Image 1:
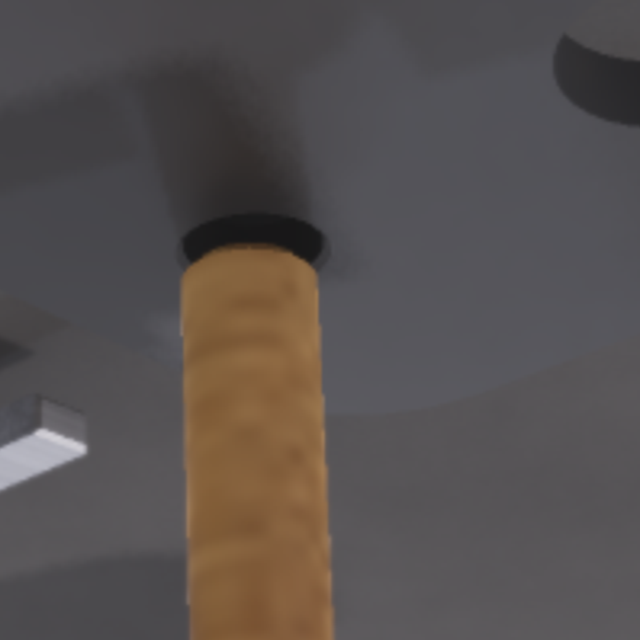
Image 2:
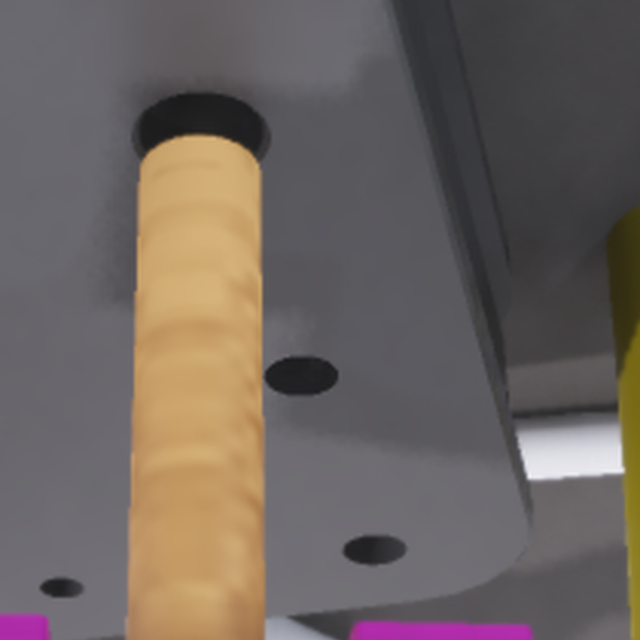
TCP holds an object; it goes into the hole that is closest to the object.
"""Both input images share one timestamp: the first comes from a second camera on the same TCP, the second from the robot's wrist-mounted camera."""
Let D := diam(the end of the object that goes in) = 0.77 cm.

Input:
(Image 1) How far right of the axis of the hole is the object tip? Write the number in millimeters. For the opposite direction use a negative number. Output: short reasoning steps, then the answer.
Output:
Leading end at (248, 268), hole at (253, 252)
Gap along the axis ≈ 1.4 mm
Pushed straight in, it lands at (247, 246)
Its miss has a component of 5.2 px left
Scale that way ≈ 17.44 px/mm
Offset = 5.2 / 17.44 = 0.3 mm
Answer: -0.3
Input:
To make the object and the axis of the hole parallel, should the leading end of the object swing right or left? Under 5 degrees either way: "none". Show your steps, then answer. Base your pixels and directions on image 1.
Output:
Leading end at (248, 268)
20 mm back along its center line: (260, 597)
If it were straight, that would be at (260, 597)
The difference has a component of 0.0 px right
At about 18.48 px/mm, that's 0.0 / 18.48 = 0.0 mm
Its back end leans asin(0.0 / 20) = 0° that way
Answer: none
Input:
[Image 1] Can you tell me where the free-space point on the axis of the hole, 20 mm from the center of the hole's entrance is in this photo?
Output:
(265, 577)
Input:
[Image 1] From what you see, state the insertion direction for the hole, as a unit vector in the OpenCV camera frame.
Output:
[-0.04, -0.95, 0.30]
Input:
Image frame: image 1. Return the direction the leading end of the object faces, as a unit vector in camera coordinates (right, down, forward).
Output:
[-0.04, -0.95, 0.30]
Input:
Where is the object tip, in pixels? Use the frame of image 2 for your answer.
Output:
(200, 164)
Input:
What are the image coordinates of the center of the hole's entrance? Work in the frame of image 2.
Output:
(201, 138)
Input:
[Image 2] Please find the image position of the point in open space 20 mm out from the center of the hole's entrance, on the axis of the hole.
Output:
(198, 400)
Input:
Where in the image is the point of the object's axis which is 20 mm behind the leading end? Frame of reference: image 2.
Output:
(197, 427)
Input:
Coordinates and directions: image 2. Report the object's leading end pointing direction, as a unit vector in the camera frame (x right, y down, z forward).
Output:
[0.00, -0.86, 0.51]
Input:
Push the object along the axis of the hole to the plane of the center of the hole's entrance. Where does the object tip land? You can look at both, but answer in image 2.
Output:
(200, 146)
